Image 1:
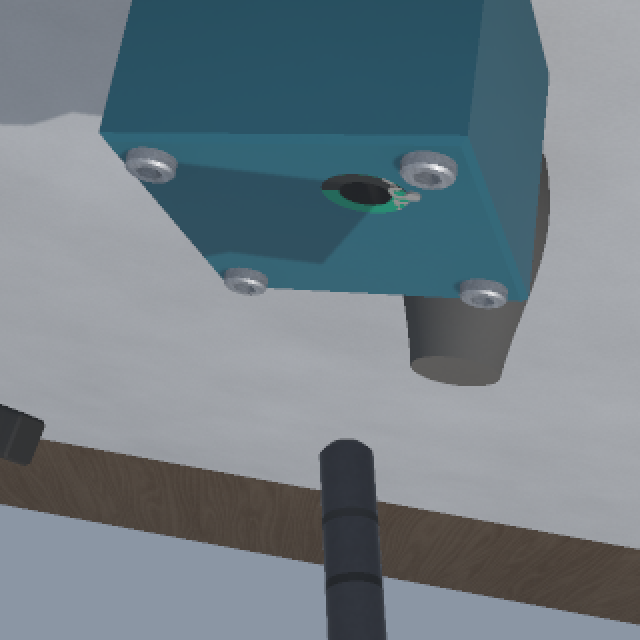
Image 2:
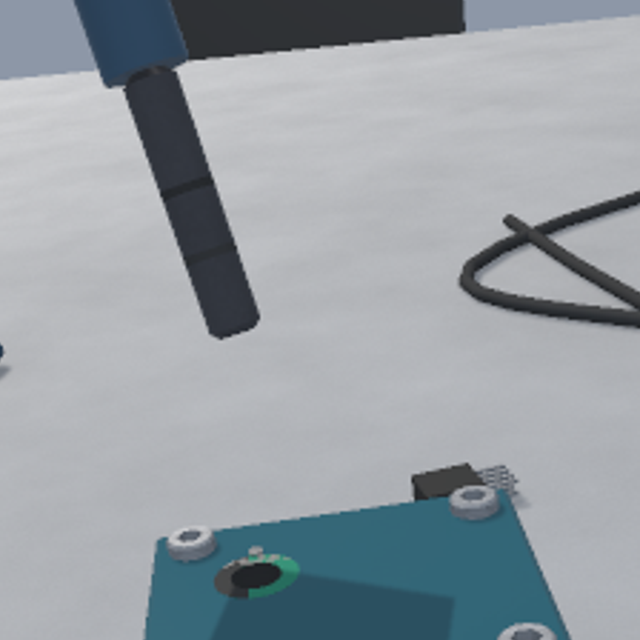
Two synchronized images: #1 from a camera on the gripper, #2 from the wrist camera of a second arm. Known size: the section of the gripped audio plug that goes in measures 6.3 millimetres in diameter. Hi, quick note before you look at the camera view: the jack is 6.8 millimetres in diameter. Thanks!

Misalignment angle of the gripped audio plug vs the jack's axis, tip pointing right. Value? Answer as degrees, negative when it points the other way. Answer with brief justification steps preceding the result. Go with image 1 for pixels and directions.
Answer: Tip at (345, 447)
20 mm back along its center line: (355, 615)
If it were straight, that would be at (319, 623)
The difference has a component of 33.4 px right
At about 9.18 px/mm, that's 33.4 / 9.18 = 3.6 mm
Its tail end leans asin(3.6 / 20) = 10° that way, so its tip points left
So: -10
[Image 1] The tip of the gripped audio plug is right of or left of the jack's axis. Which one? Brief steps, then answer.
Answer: Tip at (345, 447), jack at (365, 193)
Gap along the axis ≈ 31.8 mm
Pushed straight in, it lands at (381, 203)
Its miss has a component of 17.9 px right
Scale that way ≈ 7.9 px/mm
Offset = 17.9 / 7.9 = 2.3 mm
So: right
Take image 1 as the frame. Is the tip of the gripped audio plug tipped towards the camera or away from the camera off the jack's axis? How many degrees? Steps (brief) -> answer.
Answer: If it were straight, the gripped audio plug would be seen about 76° from end-on
It's seen about 62° from end-on
Its tail end leans 76 - 62 = 14° towards the camera, so its tip points away from the camera
So: away, 14°
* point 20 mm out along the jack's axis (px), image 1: (342, 343)
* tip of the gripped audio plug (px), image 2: (237, 333)
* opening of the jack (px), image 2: (256, 575)
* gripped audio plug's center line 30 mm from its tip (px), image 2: (146, 72)
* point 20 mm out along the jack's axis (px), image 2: (230, 434)
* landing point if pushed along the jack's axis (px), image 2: (278, 567)
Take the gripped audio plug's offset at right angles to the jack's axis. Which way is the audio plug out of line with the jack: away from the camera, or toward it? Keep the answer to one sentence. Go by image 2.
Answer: It is out of line away from the camera.
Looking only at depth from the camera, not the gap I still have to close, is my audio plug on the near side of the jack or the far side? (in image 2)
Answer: It's on the far side.
